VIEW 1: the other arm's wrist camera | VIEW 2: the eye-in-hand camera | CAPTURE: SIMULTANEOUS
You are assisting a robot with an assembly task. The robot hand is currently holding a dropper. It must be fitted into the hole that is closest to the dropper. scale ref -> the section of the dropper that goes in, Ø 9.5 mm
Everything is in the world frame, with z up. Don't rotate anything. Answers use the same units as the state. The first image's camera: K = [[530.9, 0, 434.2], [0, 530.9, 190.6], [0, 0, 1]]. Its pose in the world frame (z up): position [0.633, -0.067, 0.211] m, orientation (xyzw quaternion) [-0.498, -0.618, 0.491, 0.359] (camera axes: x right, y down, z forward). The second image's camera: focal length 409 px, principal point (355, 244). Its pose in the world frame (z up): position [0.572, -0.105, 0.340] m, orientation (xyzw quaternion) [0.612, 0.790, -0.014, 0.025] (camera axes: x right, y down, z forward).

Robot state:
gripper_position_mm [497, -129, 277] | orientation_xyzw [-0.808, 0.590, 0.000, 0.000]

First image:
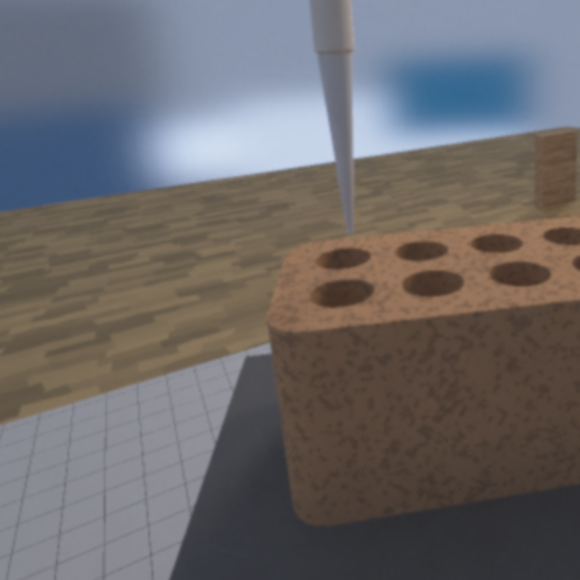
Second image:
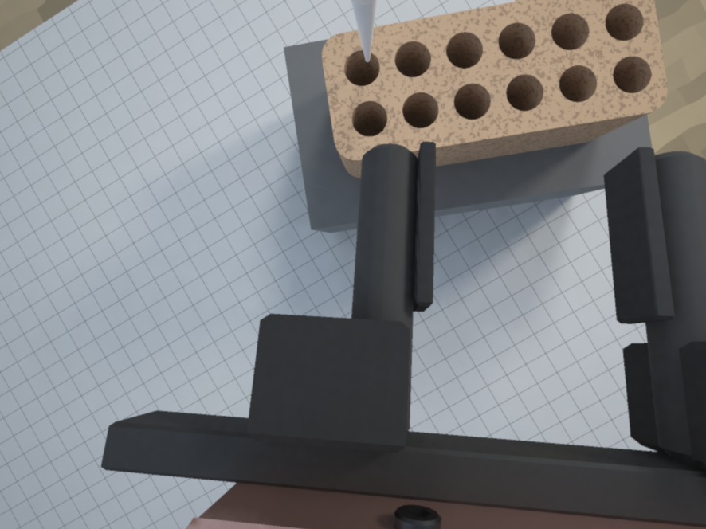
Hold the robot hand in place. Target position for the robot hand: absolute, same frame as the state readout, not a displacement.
[497, -129, 277]
